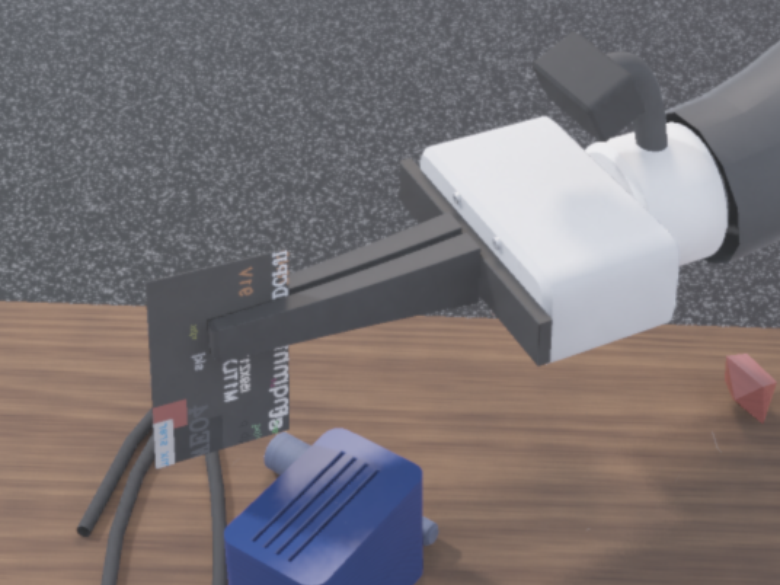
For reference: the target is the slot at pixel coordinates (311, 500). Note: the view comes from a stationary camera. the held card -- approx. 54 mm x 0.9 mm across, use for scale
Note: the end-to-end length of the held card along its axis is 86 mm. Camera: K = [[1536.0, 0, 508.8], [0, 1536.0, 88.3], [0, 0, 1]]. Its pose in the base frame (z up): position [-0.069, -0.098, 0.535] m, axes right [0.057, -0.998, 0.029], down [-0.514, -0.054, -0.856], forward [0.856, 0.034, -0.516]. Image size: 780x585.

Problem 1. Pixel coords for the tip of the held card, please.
(223, 448)
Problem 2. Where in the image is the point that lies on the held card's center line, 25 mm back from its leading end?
(222, 397)
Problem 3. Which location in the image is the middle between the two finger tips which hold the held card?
(207, 334)
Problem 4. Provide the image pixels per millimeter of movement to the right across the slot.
2.7
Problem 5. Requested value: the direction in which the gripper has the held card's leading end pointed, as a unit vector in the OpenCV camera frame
[-0.06, 0.88, 0.46]
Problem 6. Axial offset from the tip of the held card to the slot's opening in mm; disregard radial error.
6 mm
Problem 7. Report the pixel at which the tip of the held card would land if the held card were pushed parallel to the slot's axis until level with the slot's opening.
(224, 459)
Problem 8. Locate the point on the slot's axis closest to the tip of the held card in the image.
(311, 490)
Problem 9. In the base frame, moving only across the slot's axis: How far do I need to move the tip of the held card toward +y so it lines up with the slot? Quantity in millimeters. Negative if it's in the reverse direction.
-37
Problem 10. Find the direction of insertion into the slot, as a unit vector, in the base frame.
[0.00, 0.00, -1.00]
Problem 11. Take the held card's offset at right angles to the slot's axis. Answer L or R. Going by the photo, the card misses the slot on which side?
L
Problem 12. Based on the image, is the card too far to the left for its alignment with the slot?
Yes
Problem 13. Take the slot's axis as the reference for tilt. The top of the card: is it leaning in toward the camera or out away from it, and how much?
Out away from the camera, 3.0 degrees
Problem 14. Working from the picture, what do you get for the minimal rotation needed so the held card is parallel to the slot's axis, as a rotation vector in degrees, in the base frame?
[-2, -4, 0]
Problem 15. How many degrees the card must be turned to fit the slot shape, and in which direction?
29.1° counterclockwise
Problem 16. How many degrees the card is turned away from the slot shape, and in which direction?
29.1° clockwise
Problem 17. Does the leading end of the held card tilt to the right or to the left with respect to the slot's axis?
Left
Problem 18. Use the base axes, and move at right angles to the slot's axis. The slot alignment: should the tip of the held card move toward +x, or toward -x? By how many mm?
-x, 19 mm
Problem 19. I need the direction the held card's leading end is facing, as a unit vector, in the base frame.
[-0.06, 0.03, -1.00]
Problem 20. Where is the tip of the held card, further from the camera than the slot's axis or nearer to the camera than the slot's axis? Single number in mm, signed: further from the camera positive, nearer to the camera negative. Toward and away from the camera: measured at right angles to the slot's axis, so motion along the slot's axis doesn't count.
27
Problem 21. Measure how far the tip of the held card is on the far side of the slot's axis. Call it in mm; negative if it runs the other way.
27
